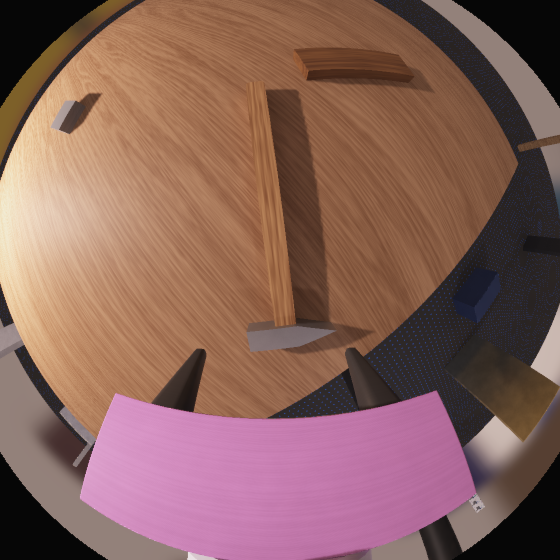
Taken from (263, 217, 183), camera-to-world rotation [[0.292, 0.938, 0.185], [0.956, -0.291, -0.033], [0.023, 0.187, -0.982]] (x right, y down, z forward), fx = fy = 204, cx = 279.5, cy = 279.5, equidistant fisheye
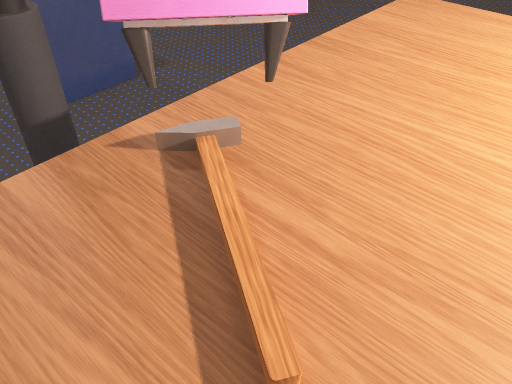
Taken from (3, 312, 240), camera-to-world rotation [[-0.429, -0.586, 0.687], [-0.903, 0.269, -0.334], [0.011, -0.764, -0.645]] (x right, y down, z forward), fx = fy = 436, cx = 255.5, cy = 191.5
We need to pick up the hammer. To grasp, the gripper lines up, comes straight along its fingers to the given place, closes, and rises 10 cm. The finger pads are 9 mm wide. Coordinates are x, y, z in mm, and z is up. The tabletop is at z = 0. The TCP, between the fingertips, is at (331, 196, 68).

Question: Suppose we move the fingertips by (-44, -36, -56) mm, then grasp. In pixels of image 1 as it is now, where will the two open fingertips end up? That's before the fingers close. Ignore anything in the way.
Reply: (174, 287) and (275, 287)

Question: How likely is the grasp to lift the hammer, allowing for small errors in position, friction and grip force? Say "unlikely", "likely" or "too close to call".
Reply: unlikely

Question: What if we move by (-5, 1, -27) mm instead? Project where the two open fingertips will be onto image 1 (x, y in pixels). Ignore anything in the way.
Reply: (214, 330) and (335, 329)

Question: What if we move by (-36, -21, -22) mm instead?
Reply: (174, 302) and (299, 303)
